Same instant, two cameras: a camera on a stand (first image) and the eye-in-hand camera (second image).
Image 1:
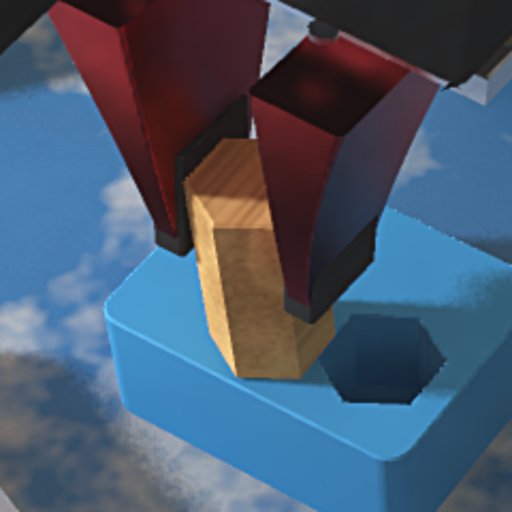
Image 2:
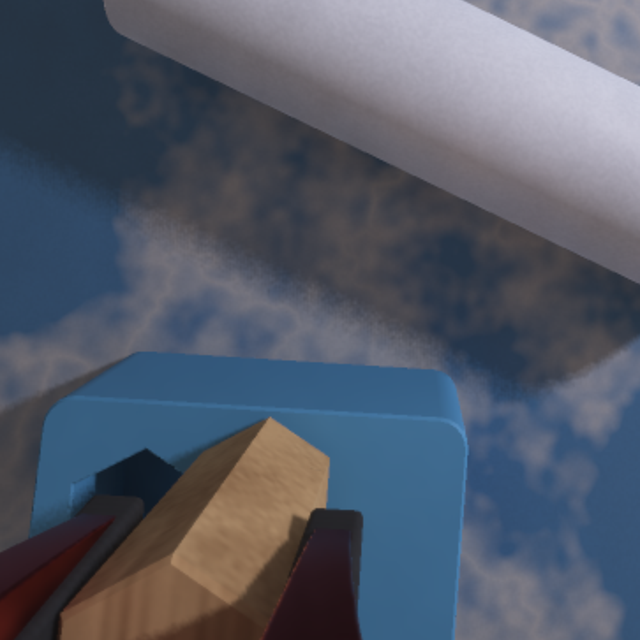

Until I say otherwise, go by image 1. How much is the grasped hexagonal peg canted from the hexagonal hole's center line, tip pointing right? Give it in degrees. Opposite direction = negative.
1
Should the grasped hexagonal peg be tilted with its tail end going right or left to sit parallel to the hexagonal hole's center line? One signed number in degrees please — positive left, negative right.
-1
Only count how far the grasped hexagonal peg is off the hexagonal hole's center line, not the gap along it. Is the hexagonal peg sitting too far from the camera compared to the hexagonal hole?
Yes
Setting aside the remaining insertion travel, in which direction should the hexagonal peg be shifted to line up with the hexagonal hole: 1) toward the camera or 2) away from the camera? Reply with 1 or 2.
1
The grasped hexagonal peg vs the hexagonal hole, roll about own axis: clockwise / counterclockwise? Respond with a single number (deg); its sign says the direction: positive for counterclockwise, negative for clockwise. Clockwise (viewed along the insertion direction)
1
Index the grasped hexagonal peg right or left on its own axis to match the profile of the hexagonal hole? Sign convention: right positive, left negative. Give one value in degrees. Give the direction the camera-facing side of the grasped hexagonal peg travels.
-1
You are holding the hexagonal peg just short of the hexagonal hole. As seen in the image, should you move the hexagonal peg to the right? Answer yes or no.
Yes
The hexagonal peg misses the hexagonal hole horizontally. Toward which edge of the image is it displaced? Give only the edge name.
left
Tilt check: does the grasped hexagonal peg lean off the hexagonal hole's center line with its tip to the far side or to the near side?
Far side
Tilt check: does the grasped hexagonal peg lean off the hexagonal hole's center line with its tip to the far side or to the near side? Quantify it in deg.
3° to the far side
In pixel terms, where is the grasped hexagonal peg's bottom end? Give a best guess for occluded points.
[272, 336]
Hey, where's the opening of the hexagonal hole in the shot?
[381, 358]
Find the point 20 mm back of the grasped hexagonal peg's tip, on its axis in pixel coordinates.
[263, 269]
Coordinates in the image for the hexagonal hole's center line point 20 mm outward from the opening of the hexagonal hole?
[377, 287]
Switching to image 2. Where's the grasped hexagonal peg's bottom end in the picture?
[264, 492]
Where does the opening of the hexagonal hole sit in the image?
[136, 528]
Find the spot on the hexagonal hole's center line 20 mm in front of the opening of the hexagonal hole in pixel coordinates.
[72, 610]
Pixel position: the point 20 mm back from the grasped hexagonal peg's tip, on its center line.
[228, 556]
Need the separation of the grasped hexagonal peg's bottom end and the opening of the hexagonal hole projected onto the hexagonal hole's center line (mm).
0.7
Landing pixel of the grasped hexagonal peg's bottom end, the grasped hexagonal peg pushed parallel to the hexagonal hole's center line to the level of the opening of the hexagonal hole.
[264, 489]
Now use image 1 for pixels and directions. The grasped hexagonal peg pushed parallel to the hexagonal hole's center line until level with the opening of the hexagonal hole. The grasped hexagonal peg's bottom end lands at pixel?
[273, 338]
